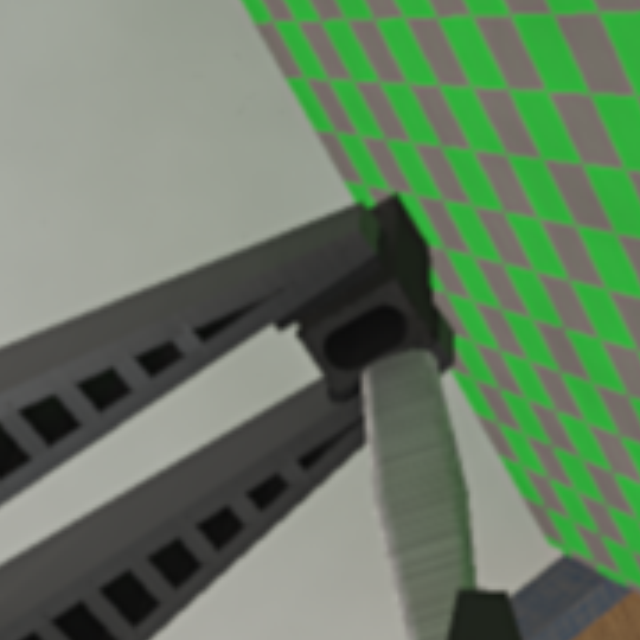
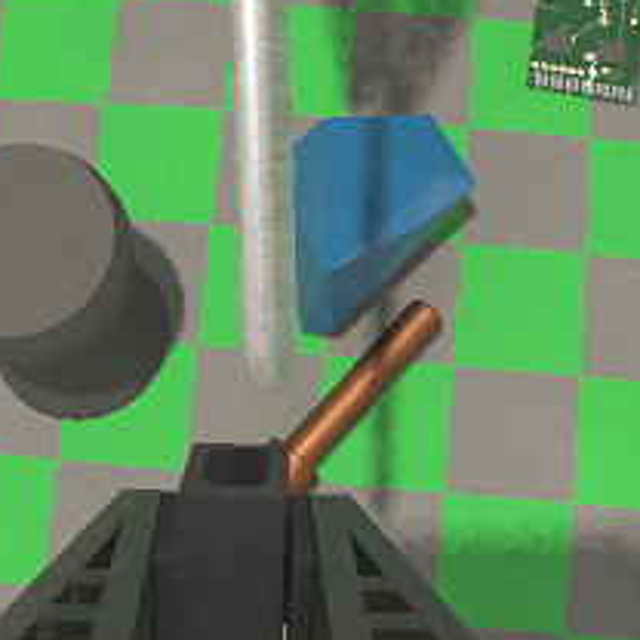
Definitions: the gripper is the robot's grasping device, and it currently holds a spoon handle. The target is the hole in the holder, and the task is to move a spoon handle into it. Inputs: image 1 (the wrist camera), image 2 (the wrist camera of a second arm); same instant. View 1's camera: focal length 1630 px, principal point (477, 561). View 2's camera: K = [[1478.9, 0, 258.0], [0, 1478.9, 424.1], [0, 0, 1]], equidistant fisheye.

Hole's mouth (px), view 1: (365, 338)
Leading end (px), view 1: (398, 363)
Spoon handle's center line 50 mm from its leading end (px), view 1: (420, 495)
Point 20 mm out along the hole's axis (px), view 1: (363, 395)
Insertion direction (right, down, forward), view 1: [-0.04, -0.49, 0.87]
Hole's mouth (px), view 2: (236, 466)
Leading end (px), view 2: (270, 389)
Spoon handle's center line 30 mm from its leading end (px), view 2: (262, 93)
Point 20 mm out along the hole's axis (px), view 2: (242, 271)
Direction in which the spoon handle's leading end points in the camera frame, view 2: [0.03, 0.98, 0.18]
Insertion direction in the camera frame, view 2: [-0.03, 0.96, 0.27]
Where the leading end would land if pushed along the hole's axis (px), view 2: (268, 457)
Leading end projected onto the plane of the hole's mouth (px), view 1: (397, 343)

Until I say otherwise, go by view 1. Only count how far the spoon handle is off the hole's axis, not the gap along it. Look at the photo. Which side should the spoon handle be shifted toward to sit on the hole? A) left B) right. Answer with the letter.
A

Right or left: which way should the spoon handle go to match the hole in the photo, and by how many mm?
Left, 4.6 mm

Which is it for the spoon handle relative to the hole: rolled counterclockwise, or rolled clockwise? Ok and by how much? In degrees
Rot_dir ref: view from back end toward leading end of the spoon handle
Clockwise, 14 deg

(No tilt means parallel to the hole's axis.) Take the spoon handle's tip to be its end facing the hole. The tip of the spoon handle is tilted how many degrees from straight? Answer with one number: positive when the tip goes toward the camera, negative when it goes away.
-6°

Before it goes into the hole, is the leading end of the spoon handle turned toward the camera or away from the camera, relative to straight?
away

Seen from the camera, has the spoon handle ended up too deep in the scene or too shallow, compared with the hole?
Too deep

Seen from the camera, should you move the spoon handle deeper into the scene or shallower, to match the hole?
Shallower

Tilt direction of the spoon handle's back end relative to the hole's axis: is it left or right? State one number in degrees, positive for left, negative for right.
-3

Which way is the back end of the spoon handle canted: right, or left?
It's canted right.

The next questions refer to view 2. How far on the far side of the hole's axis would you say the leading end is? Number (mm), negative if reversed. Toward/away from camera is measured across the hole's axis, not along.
3.4

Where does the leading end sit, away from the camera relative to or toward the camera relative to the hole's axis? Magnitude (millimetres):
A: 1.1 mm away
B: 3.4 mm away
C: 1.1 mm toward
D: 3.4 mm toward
B

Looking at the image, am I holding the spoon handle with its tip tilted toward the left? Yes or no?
No

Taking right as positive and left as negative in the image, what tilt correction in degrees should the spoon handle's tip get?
-3°
